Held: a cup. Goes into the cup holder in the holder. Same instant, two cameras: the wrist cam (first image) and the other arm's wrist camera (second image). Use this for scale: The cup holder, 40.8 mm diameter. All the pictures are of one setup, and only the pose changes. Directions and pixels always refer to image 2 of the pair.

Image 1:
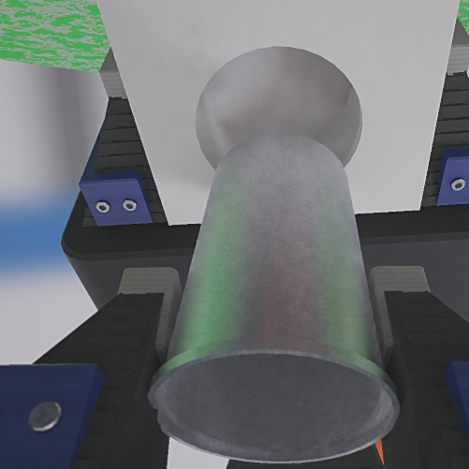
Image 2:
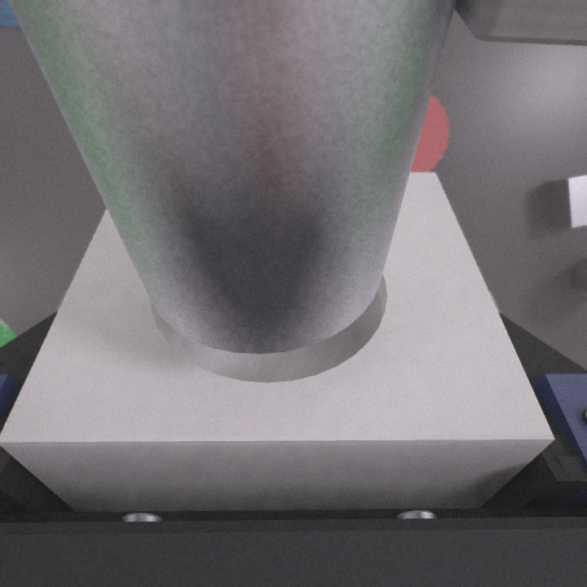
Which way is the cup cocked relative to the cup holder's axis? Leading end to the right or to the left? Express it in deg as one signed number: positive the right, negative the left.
2
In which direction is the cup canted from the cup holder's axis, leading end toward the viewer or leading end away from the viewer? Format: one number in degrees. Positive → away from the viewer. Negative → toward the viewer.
0
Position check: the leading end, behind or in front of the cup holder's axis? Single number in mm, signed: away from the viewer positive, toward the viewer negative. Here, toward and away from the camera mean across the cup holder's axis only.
-8.3
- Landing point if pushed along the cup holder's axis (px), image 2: [266, 317]

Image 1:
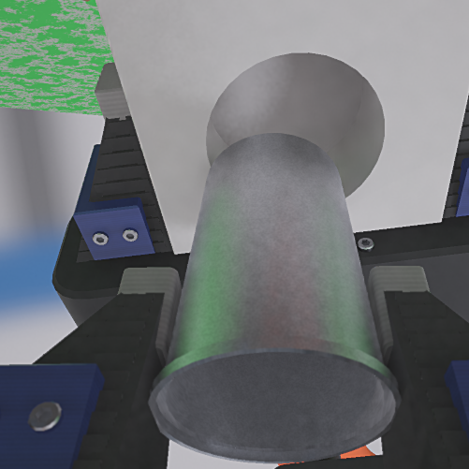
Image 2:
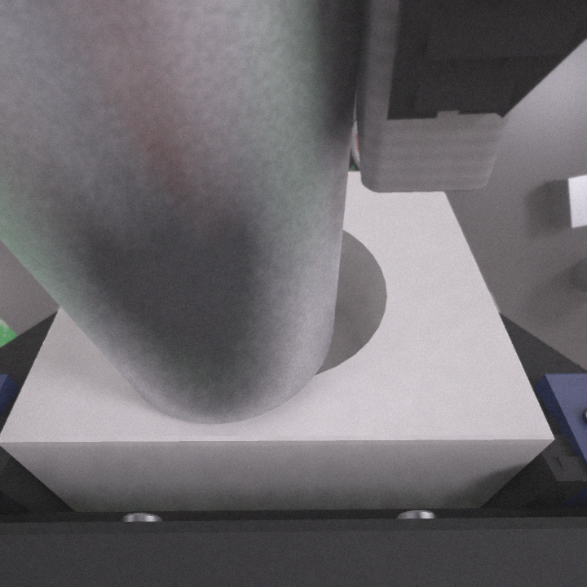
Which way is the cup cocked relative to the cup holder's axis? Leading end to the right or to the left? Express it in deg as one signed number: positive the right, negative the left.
5
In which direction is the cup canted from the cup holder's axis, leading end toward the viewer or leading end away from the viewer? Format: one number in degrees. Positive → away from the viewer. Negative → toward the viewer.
2
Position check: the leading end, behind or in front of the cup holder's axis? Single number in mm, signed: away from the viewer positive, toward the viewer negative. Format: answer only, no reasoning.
-10.2
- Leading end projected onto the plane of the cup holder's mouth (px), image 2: [229, 330]

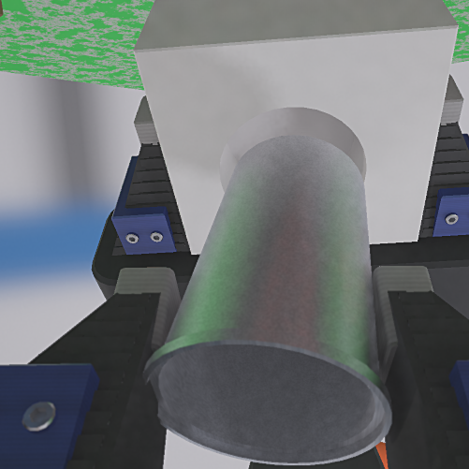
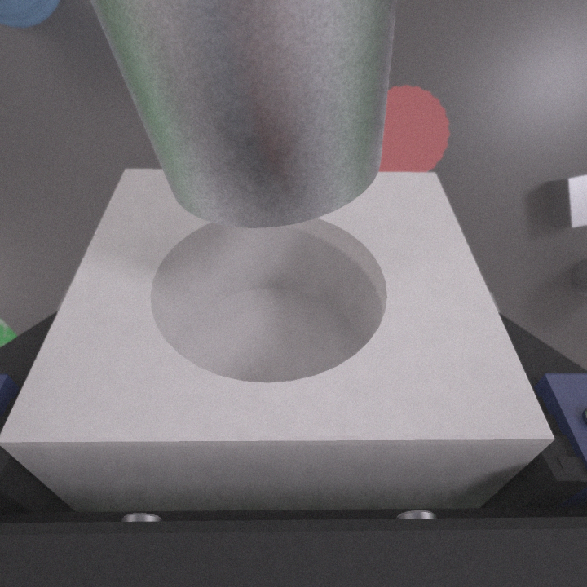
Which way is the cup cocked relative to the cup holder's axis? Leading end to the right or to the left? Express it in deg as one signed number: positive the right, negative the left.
7
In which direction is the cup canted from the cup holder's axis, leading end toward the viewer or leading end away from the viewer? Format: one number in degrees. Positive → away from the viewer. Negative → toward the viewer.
-1
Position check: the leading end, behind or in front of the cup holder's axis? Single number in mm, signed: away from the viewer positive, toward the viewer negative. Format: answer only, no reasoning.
7.5
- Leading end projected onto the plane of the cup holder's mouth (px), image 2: [275, 252]

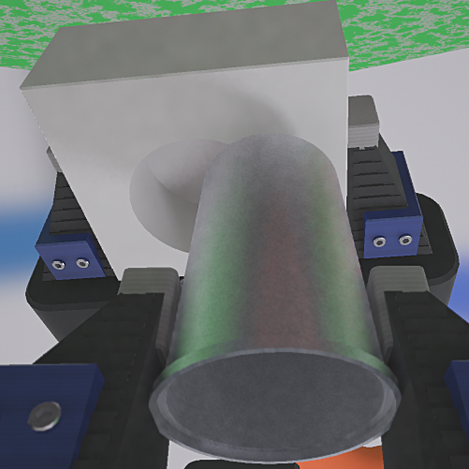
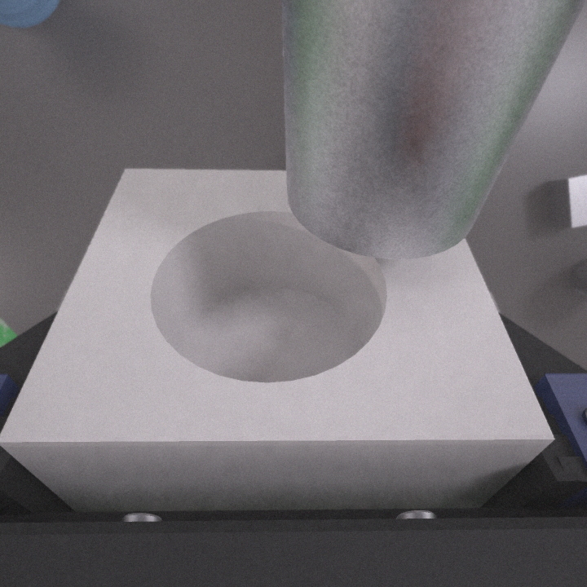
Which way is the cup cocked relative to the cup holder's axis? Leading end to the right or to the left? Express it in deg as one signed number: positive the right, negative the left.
-1
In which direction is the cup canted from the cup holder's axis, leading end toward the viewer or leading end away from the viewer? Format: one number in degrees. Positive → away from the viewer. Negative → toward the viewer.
0
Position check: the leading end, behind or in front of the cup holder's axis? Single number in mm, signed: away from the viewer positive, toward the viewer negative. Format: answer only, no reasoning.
13.0
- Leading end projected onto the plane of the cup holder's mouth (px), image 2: [370, 242]

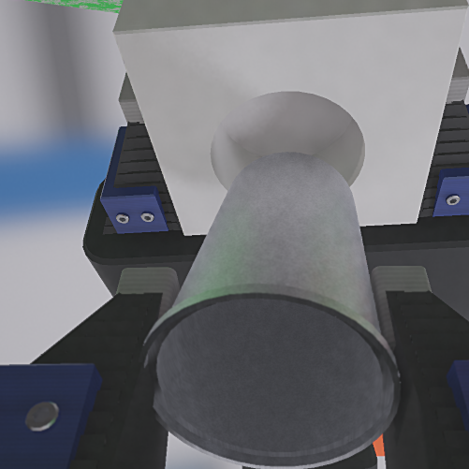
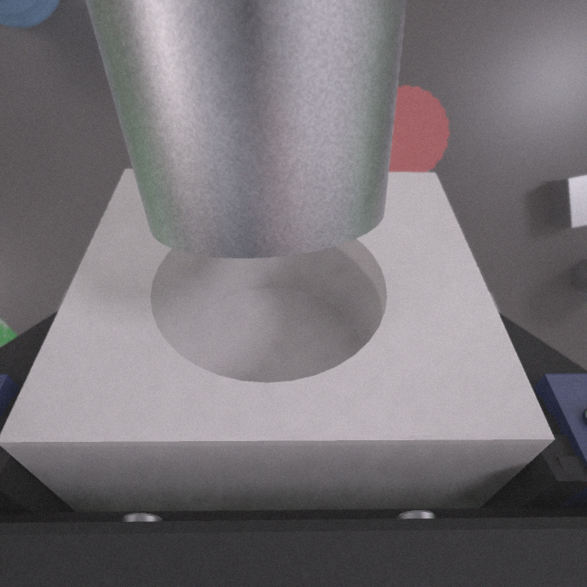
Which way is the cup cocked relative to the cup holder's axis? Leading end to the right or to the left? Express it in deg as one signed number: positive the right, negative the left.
3
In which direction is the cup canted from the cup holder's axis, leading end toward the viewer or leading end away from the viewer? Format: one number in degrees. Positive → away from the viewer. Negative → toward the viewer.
-19
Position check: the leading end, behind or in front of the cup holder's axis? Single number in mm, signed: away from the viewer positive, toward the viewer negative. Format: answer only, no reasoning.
-2.8
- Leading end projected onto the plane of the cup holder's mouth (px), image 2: [269, 292]
